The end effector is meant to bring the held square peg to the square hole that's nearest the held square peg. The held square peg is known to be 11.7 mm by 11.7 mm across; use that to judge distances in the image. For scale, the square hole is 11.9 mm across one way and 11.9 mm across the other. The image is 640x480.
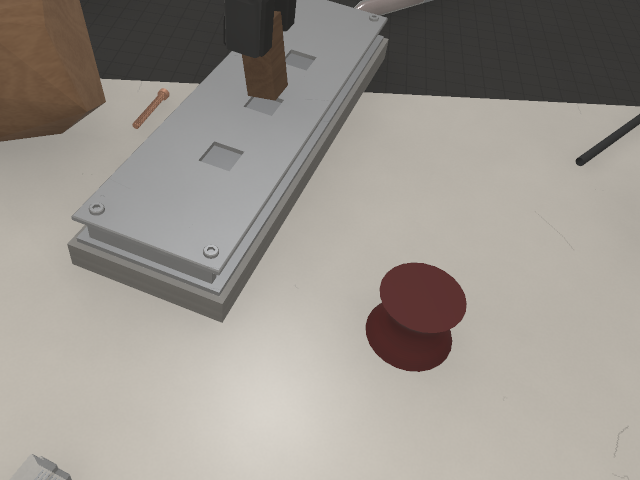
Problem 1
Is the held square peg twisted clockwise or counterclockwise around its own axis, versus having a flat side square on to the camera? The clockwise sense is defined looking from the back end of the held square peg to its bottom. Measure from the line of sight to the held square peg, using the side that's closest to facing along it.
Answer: Clockwise

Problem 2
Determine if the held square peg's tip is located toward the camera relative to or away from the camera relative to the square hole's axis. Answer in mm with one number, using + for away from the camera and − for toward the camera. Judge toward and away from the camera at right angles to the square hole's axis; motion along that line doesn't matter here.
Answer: 3

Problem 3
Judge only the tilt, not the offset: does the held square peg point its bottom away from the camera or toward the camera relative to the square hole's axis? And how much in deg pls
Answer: Toward, 3.2°

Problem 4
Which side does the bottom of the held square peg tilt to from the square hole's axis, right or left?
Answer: Right

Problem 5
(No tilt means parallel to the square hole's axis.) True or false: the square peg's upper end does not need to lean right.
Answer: false

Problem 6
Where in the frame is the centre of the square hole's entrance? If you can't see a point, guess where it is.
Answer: (263,103)

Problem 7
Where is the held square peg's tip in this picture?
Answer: (268,90)

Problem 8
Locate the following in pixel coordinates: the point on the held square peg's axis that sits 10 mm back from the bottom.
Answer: (265,67)

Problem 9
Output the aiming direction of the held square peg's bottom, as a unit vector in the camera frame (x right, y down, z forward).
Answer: [0.05, 0.71, 0.70]

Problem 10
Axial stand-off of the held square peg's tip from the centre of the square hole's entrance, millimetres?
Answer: 4 mm

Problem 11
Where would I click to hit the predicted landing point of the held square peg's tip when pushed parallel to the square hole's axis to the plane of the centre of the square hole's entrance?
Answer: (267,99)

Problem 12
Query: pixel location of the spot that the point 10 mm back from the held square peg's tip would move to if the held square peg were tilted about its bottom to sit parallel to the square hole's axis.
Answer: (269,67)
